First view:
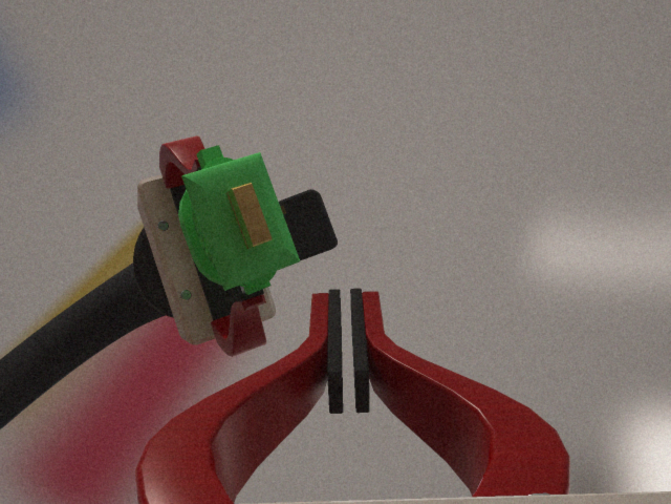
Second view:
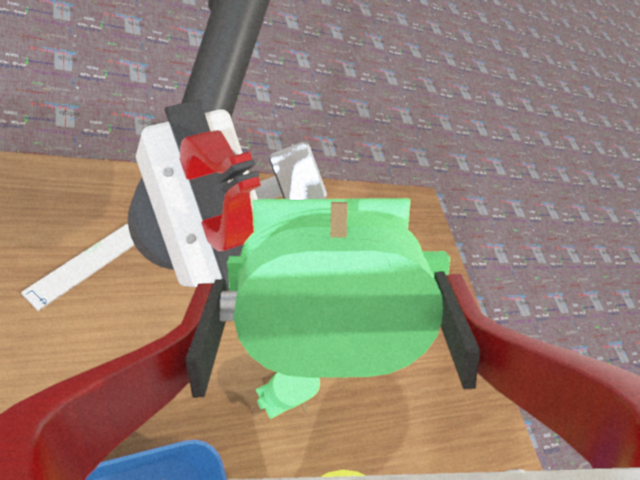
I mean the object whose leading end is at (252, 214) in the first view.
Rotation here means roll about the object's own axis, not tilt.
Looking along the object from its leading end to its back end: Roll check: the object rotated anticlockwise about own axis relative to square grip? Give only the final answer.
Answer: yes
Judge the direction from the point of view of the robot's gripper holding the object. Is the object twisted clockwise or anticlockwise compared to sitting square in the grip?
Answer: clockwise
